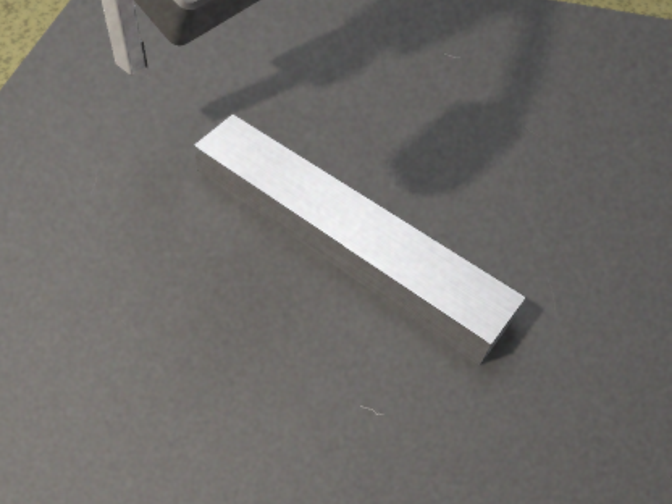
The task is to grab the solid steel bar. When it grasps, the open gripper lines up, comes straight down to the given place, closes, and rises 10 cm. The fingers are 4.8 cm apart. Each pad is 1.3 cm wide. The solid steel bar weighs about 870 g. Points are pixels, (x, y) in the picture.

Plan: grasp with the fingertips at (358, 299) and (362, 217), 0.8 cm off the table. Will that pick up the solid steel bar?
No.
